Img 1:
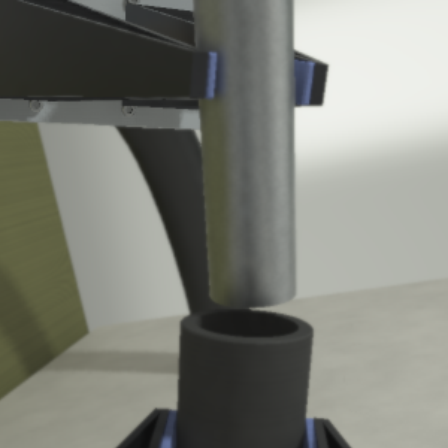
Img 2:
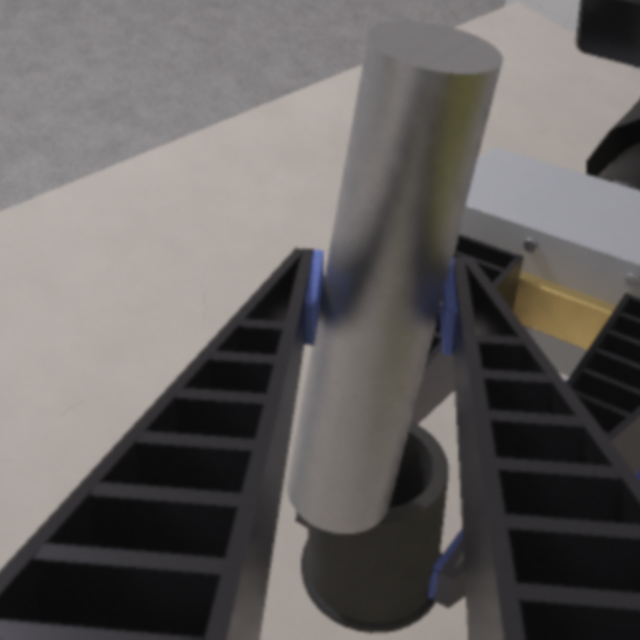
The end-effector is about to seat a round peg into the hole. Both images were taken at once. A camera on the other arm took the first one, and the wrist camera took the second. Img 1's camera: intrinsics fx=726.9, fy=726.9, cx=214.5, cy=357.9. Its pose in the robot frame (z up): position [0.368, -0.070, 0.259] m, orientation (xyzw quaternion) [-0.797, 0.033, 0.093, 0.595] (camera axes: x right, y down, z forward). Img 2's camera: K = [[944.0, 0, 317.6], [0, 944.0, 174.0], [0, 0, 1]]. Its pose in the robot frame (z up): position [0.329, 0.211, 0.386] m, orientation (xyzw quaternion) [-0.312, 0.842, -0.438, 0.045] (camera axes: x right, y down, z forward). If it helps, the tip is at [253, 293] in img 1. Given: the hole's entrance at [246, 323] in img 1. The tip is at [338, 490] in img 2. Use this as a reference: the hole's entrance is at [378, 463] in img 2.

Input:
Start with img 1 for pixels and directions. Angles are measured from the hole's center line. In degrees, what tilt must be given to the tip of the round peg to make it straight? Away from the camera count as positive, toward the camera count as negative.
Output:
-6°
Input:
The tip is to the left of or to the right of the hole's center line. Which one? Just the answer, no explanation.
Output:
right
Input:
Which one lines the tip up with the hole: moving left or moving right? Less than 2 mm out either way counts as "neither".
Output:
neither
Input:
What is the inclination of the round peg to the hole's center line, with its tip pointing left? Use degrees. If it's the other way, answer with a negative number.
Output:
-5
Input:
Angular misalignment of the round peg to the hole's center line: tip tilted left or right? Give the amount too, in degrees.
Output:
right, 5°
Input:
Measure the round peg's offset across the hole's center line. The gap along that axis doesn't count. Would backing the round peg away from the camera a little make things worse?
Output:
Yes
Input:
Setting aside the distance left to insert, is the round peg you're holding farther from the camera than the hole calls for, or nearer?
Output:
Farther
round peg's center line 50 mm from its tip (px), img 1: [245, 70]
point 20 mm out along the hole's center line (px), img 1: [252, 233]
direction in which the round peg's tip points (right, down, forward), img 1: [0.05, 0.92, 0.39]
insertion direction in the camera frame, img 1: [-0.05, 0.96, 0.29]
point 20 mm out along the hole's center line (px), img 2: [381, 393]
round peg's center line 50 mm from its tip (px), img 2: [382, 287]
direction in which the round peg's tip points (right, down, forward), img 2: [-0.14, 0.87, 0.48]
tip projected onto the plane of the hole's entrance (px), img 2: [338, 504]
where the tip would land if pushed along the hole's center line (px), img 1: [252, 310]
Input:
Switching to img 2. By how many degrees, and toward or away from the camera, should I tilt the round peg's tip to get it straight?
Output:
3 degrees, away from the camera.
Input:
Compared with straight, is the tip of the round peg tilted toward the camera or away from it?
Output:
The tip is tilted 3° toward the camera.
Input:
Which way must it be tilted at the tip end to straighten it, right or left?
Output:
right
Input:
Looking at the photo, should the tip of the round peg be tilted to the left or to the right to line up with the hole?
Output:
To the right.
